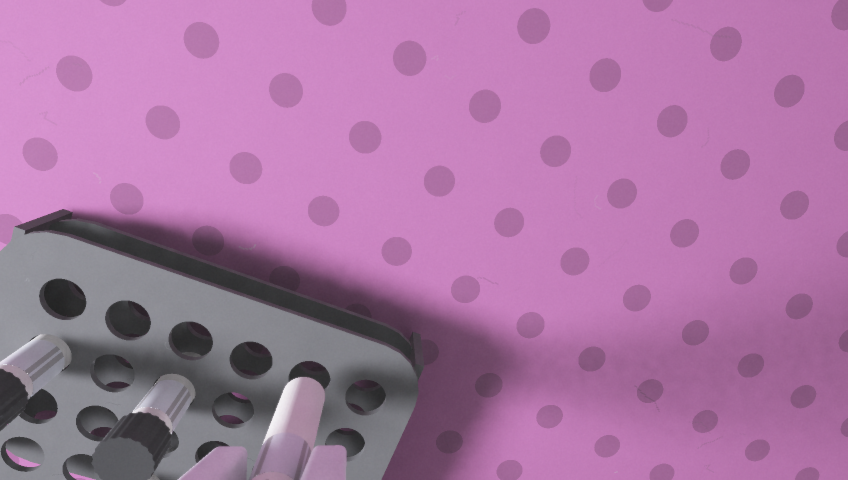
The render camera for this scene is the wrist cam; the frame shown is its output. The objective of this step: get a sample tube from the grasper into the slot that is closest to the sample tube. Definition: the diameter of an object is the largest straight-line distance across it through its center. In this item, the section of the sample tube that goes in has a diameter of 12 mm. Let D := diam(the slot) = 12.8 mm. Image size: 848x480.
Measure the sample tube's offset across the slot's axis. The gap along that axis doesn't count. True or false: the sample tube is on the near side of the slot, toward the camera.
True
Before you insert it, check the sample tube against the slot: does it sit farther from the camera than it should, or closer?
Closer
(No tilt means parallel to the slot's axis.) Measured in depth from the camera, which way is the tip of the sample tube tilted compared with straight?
Away from the camera
